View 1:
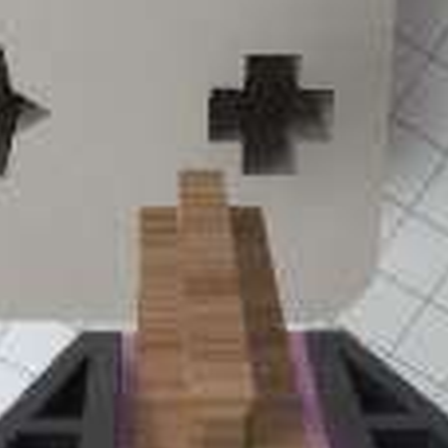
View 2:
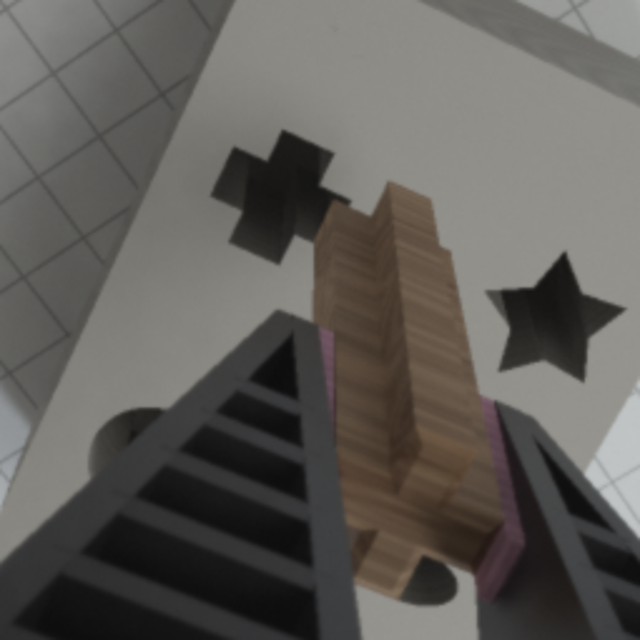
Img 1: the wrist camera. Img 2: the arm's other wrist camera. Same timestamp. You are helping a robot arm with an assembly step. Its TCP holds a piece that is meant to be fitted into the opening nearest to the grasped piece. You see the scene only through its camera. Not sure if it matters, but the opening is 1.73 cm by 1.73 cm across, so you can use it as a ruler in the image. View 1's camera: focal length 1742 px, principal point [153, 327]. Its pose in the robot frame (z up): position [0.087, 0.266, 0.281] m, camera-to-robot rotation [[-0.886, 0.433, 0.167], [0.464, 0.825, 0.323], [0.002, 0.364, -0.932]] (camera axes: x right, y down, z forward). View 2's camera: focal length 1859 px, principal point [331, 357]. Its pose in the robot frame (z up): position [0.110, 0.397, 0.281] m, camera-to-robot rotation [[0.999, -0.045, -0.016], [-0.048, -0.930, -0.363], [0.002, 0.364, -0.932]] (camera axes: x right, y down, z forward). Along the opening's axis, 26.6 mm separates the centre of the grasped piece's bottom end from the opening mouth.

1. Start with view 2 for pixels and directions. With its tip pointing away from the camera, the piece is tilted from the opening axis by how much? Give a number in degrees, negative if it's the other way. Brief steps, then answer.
If it were straight, the piece would be seen about 18° from end-on
It's seen about 18° from end-on
Its tail end leans 18 - 18 = 0°
Final answer: 0

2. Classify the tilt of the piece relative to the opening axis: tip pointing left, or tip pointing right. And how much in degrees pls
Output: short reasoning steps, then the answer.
Tip at [382, 243]
50 mm back along its center line: [396, 406]
If it were straight, that would be at [396, 406]
The difference has a component of 0.0 px right
At about 10.69 px/mm, that's 0.0 / 10.69 = 0.0 mm
Its tail end leans asin(0.0 / 50) = 0° that way
Final answer: 0°

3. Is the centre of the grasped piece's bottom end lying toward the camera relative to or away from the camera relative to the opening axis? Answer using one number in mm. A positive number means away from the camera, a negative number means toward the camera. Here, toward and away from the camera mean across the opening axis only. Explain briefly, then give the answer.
View 2: tip at [382, 243], opening at [281, 198]
View 1: tip at [200, 224], opening at [271, 115]
Let g be the gap along the axis, d the offset away from view 2's camera, and s the offset to the right in view 2
s ≈ 12.7 mm
In view 2 it looks 4.3 mm out along the axis: 0.28 g + 0.96 d - 0.09 s = 4.3
In view 1 it looks 11.0 mm out along the axis: 0.26 g - 0.95 d + 0.16 s = 11.0
Solving: g = 26.7 mm, d = -2.1 mm
Final answer: -2.1

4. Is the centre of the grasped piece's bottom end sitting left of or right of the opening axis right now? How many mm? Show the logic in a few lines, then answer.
Tip at [382, 243], opening at [281, 198]
Gap along the axis ≈ 26.6 mm
Pushed straight in, it lands at [376, 181]
Its miss has a component of 95.7 px right
Scale that way ≈ 7.57 px/mm
Offset = 95.7 / 7.57 = 12.6 mm
Final answer: Right, 12.6 mm

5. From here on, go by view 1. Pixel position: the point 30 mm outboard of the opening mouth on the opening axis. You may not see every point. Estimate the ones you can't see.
[286, 175]

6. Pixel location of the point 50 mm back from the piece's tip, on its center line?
[213, 377]

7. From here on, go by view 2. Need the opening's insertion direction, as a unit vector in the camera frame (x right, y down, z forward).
[0.00, -0.36, 0.93]

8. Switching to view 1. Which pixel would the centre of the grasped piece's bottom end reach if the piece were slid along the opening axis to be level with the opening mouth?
[195, 166]
